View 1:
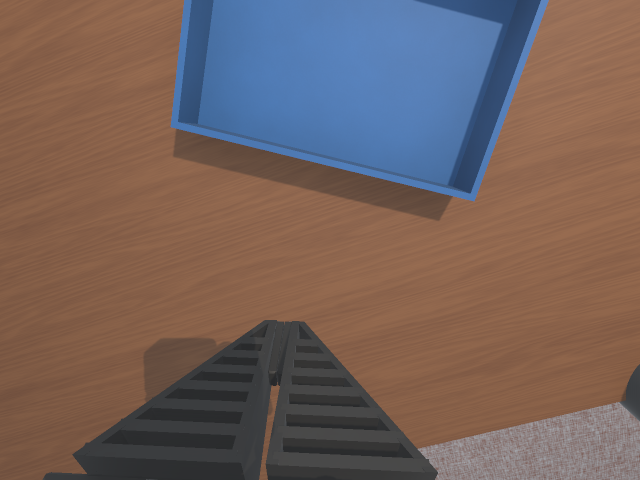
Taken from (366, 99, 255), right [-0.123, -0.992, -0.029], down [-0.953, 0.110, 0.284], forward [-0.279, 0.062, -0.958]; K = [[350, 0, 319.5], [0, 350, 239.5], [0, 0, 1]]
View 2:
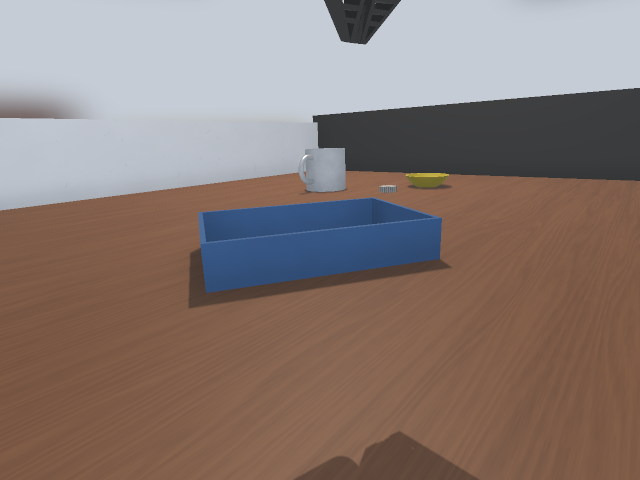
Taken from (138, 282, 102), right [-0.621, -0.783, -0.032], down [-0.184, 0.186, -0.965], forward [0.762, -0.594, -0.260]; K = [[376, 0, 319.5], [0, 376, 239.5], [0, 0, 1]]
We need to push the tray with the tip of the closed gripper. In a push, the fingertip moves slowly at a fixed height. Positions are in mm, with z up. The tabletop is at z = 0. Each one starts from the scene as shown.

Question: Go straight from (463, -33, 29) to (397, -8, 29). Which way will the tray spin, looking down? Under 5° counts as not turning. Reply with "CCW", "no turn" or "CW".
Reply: CW

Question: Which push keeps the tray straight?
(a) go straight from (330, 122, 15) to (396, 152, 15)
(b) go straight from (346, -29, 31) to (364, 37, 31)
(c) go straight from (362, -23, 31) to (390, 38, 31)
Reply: (c)
